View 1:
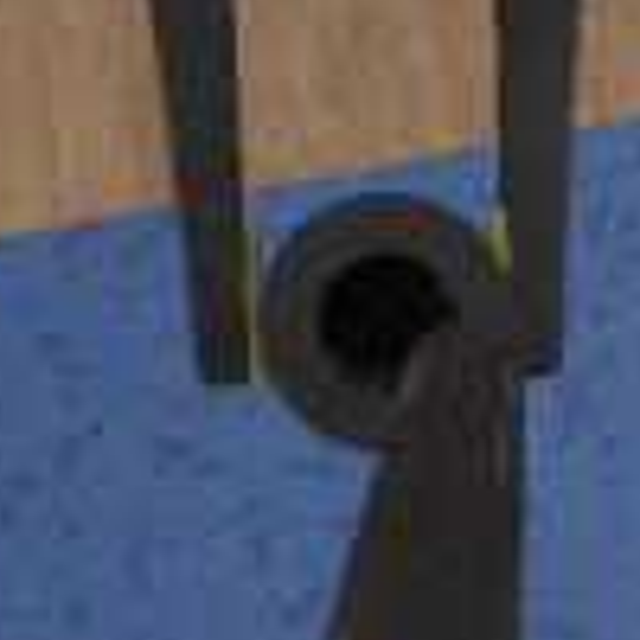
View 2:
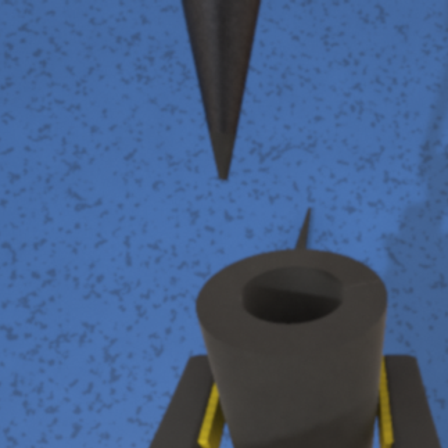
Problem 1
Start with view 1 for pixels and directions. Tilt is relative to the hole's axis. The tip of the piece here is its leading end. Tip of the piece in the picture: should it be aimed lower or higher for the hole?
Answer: lower
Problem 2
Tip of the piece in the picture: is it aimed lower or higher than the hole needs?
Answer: higher
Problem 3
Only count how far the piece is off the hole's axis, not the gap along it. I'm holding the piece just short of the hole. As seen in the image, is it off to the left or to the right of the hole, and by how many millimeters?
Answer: To the right, 6.9 mm
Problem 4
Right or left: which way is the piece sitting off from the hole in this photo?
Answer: right
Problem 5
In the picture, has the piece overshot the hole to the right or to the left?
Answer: It has overshot to the right.
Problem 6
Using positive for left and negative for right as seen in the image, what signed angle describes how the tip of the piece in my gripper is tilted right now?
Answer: -7°
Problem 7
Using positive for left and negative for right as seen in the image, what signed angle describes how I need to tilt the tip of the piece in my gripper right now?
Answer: 7°
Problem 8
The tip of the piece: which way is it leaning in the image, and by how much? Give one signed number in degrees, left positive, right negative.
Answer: -7°
